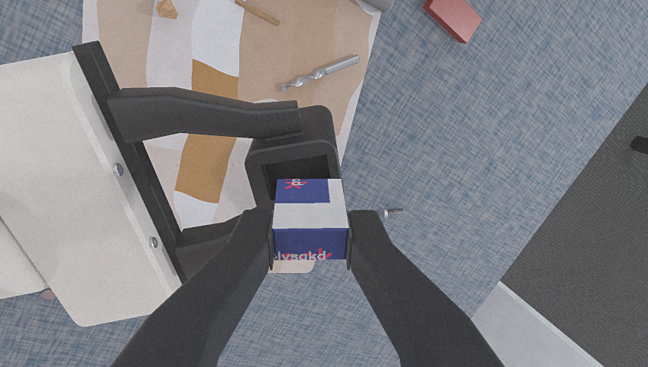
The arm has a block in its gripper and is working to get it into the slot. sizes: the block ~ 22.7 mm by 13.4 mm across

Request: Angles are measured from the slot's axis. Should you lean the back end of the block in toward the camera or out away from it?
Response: toward
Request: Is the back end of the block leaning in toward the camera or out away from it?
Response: away
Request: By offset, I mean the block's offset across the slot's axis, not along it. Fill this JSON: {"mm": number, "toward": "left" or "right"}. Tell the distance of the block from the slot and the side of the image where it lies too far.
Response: {"mm": 5, "toward": "right"}
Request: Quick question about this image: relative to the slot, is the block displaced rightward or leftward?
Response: It's displaced rightward.
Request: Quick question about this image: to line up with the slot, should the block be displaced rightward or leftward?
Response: It should be displaced leftward.
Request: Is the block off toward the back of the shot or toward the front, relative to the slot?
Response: Toward the back
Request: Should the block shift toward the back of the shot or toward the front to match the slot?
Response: Toward the front
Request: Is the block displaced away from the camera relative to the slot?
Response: Yes
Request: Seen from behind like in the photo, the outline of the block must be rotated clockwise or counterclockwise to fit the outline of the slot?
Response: counterclockwise
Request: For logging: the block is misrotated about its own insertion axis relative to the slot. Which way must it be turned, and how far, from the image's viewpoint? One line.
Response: counterclockwise 11 degrees
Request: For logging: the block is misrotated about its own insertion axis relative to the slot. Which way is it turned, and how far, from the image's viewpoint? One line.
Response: clockwise 11 degrees
